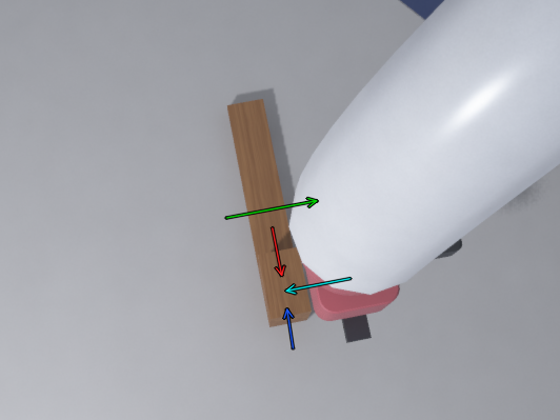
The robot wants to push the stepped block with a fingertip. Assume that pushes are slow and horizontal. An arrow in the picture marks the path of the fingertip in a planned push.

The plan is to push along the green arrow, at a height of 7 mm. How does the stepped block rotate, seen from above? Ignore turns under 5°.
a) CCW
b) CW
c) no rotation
b
